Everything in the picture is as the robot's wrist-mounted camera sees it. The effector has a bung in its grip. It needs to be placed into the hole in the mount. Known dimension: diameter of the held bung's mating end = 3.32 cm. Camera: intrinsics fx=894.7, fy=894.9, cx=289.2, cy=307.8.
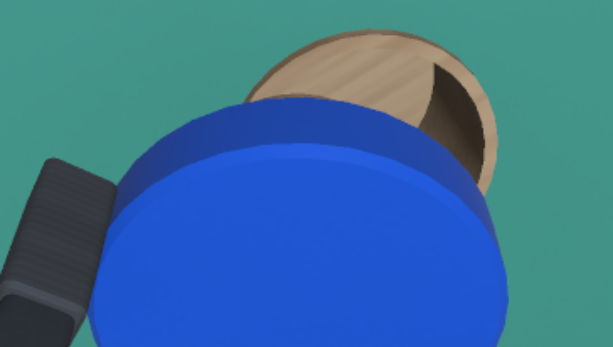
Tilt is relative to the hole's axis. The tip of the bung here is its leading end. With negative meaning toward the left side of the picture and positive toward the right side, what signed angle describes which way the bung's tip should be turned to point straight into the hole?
-9°
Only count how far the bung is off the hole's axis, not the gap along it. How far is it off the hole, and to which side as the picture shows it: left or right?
9.0 mm to the left
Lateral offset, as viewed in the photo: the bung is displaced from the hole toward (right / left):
Left
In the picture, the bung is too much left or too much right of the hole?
Too much left
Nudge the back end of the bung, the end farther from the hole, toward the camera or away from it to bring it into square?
Toward the camera
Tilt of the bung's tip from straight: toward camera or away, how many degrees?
Toward, 3°
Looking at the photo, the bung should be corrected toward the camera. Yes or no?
No
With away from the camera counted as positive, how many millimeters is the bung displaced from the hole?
-3.1 mm
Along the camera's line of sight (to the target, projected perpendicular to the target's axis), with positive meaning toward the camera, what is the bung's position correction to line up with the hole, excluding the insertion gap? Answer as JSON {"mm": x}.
{"mm": -3.1}
